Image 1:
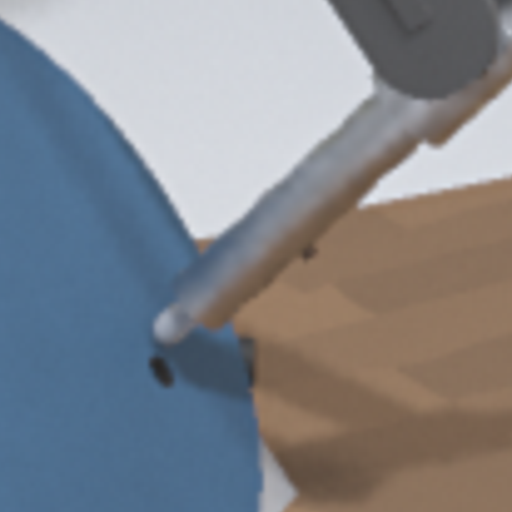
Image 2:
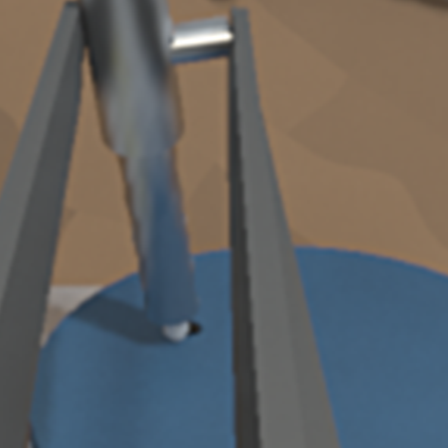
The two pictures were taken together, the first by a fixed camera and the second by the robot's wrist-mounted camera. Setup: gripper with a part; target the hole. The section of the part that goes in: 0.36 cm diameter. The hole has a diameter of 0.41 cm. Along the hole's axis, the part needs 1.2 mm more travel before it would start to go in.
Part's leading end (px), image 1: (160, 336)
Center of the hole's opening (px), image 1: (161, 371)
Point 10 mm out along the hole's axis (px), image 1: (227, 332)
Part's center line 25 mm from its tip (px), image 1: (313, 195)
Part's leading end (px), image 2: (177, 334)
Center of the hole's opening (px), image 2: (188, 328)
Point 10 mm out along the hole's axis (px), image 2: (191, 274)
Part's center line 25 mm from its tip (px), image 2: (156, 212)
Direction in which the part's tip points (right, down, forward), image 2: [0.08, 0.88, 0.48]
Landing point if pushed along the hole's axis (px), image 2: (176, 340)
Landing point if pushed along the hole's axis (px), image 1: (152, 341)

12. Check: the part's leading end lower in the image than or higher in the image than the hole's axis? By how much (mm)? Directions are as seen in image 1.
3.4 mm higher

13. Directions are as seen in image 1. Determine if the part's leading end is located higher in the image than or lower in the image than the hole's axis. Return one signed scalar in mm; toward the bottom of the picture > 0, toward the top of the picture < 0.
-3.4

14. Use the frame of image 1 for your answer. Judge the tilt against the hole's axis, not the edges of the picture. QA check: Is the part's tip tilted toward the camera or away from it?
The tip is tilted 8° toward the camera.

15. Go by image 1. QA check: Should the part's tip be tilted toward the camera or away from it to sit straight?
The tip should be tilted 8° away from the camera.

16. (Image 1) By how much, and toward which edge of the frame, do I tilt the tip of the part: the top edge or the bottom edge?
11° toward the top edge

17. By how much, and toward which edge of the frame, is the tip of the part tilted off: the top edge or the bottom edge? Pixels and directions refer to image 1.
11° toward the bottom edge

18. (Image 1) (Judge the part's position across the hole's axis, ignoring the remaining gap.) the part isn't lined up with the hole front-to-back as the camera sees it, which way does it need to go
forward, toward the camera

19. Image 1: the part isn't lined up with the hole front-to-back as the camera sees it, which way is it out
back, away from the camera
